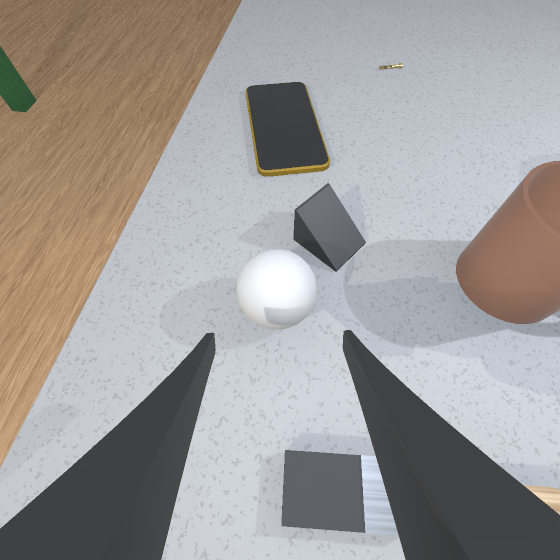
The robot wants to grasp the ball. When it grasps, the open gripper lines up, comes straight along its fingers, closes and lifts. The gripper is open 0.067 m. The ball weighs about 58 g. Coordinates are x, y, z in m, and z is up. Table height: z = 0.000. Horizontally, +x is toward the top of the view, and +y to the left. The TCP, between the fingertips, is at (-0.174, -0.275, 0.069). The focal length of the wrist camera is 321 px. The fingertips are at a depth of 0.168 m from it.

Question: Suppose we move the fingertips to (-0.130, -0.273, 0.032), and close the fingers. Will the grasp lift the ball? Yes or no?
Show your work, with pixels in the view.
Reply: Open fingertips: (228, 298) and (325, 296)
Their height above the table: 0.032 m
Way in: clear.
The fingers overlap it by 0.020 m from their tips.
Width at the pads: 0.053 m
Once gripped, the pads press on it about 20° from head-on.
Weight: about 58 g
Center of mass: (276, 289)
The pads can hold that.
Answer: Yes

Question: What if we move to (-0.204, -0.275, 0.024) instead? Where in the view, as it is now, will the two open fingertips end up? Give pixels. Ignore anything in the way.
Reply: (223, 414) and (335, 412)

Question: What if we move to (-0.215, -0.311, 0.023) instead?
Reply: (283, 435) and (398, 432)

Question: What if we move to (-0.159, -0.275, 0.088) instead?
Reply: (210, 298) and (345, 296)

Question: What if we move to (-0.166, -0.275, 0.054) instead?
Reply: (221, 335) and (337, 333)

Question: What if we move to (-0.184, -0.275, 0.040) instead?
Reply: (222, 374) and (336, 372)

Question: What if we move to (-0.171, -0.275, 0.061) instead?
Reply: (218, 340) and (340, 338)

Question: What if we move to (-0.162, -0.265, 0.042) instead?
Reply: (208, 337) and (317, 335)
